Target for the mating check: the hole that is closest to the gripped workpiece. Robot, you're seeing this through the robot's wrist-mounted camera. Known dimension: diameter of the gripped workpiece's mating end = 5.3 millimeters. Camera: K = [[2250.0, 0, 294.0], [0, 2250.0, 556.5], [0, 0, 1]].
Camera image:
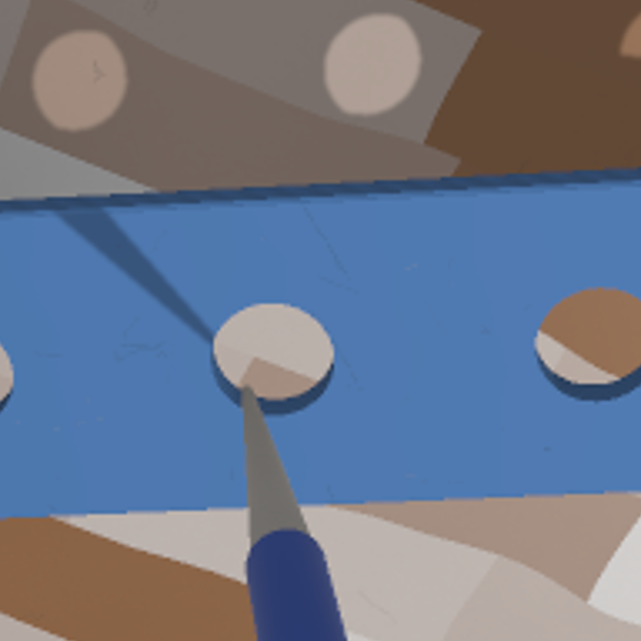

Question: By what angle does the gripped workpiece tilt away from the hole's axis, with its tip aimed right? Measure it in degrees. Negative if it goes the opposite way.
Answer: -6
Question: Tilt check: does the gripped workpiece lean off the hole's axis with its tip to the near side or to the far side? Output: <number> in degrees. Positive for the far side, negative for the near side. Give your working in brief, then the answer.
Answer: If it were straight, the gripped workpiece would be seen about 26° from end-on
It's seen about 17° from end-on
Its rear end leans 26 - 17 = 9° to the near side, so its tip points to the far side
So: 9
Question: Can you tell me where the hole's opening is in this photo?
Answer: (272, 360)
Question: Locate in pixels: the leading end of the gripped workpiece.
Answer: (247, 390)
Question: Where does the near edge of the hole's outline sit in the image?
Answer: (278, 303)
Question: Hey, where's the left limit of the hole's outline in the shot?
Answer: (210, 354)
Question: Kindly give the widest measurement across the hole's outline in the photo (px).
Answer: 124 px
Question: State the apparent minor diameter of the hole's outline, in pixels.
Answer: 111 px
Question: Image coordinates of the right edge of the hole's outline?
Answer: (334, 366)
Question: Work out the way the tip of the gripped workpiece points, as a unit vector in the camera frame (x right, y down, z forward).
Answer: [-0.08, -0.36, 0.93]
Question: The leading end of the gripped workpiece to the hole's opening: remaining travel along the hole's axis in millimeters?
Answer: 7.0 mm
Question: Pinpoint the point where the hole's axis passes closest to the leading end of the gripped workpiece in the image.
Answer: (269, 392)
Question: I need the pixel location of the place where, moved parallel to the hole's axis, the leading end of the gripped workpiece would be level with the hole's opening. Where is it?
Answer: (250, 358)
